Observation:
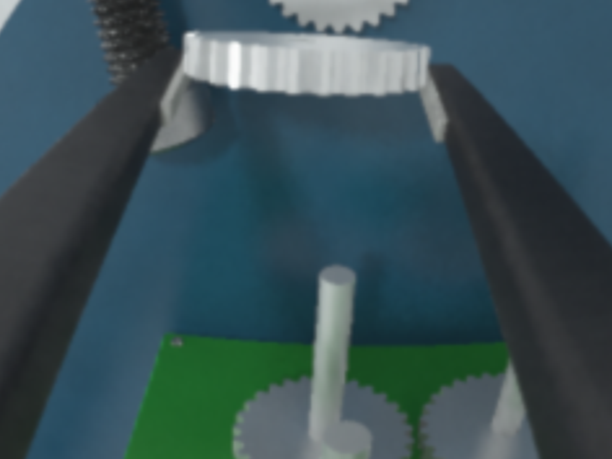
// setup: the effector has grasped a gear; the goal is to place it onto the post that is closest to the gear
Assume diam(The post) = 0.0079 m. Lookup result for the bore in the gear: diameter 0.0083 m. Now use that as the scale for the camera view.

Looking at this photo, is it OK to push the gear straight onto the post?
No. Tilt the gear's back end 9° closer to the camera, pivoting on its leading end. Move the gear 10 mm right and 2 mm farther from the camera. Then push it straight on.
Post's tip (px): (337, 275)
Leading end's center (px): (305, 76)
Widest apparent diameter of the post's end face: 35 px
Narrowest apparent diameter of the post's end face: 19 px
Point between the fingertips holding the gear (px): (306, 65)
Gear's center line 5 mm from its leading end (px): (306, 51)
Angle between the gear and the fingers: 108°
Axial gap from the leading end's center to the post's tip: 48 mm
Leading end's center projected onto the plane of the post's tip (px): (295, 278)
